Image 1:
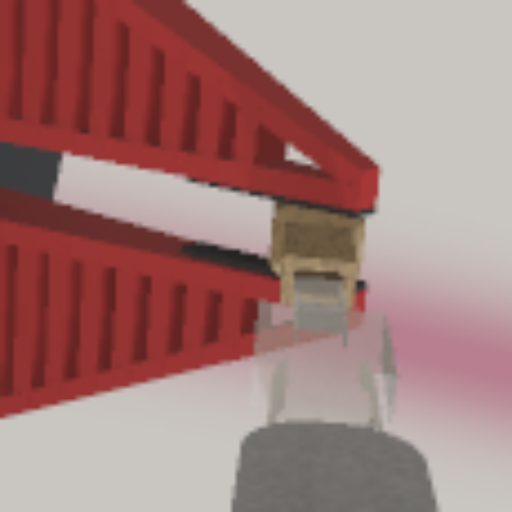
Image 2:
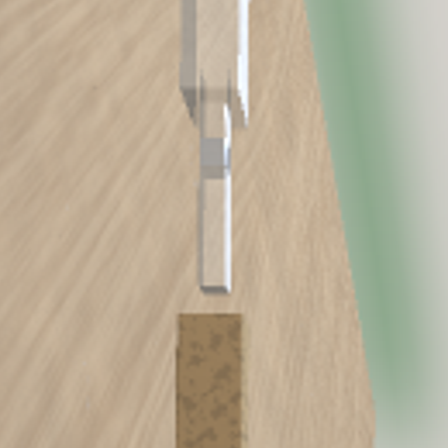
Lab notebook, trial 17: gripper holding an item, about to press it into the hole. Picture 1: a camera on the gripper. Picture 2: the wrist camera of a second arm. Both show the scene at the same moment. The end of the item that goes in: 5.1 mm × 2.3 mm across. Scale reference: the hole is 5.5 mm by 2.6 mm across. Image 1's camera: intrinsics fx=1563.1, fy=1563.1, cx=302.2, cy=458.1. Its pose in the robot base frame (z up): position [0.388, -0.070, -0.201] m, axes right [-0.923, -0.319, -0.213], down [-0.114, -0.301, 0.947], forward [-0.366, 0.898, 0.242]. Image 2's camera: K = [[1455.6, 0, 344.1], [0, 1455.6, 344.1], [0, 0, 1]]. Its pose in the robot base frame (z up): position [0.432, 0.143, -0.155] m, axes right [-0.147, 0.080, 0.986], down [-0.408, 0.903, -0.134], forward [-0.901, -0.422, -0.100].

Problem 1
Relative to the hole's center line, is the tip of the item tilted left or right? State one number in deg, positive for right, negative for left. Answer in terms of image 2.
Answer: 0
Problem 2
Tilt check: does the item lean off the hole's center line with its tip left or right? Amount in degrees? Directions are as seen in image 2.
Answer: 0°
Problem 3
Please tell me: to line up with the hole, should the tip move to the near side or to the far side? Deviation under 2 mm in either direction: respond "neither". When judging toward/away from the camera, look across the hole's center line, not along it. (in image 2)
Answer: neither
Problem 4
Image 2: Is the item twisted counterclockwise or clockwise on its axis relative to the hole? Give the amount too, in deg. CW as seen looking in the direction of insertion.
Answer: 0°
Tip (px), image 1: (318, 288)
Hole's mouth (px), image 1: (318, 282)
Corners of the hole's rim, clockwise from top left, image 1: (295, 268), (344, 273), (342, 296), (292, 292)
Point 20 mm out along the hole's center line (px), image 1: (320, 335)
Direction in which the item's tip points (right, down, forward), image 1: [0.00, -0.36, 0.93]
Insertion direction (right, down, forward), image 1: [0.00, -0.36, 0.93]
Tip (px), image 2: (214, 290)
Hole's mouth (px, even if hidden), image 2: (214, 319)
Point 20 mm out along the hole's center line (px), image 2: (215, 85)
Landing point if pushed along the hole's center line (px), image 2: (214, 319)
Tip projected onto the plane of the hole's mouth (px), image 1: (318, 282)
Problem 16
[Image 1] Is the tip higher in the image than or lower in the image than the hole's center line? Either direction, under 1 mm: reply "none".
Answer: none
